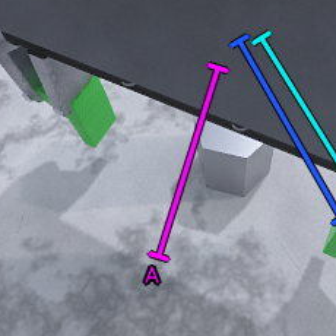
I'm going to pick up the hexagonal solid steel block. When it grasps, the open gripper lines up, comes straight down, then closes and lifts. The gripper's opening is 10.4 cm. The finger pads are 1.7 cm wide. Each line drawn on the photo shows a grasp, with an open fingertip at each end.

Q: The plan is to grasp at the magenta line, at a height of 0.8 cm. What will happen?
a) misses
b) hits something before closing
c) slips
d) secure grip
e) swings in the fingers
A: c
